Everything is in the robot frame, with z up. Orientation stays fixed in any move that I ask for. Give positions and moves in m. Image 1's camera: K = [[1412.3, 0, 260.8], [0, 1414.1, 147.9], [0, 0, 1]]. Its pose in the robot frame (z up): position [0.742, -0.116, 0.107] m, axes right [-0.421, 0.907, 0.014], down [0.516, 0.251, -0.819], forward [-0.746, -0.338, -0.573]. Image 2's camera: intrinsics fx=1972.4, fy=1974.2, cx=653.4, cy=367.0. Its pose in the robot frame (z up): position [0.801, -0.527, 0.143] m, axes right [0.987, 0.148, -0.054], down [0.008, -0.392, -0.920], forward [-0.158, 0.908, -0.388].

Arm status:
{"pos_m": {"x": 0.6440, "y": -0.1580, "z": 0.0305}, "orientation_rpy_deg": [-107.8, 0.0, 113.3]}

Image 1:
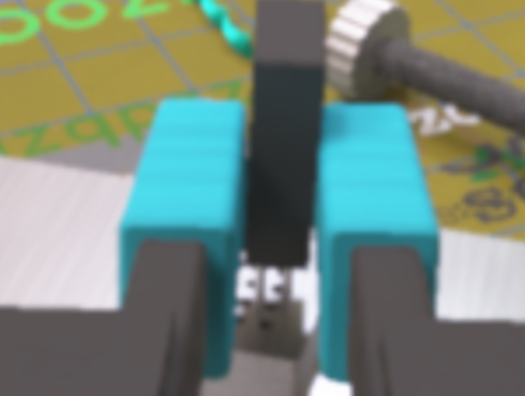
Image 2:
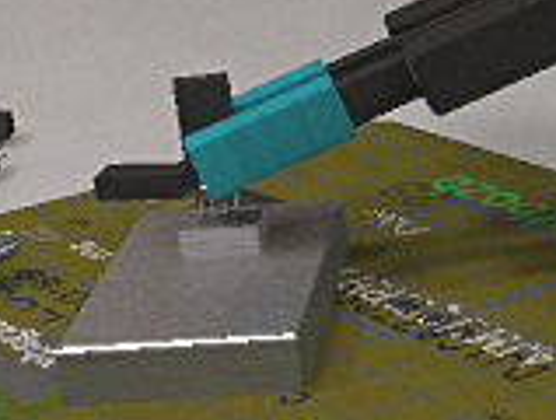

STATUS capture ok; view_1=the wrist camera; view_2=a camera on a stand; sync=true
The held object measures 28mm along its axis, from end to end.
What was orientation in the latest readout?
[-107.8, 0.0, 113.3]

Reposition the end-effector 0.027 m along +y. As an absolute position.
{"x": 0.6440, "y": -0.1310, "z": 0.0305}

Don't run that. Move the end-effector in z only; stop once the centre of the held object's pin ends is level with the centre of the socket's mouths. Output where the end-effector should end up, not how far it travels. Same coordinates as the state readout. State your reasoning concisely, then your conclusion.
Now at {"x": 0.6440, "y": -0.1580, "z": 0.0305}
Move by {"x": 0.0000, "y": 0.0000, "z": -0.0012}
x: 0.6440 + 0.0000 = 0.6440
y: -0.1580 + 0.0000 = -0.1580
z: 0.0305 - 0.0012 = 0.0293
Answer: {"x": 0.6440, "y": -0.1580, "z": 0.0293}
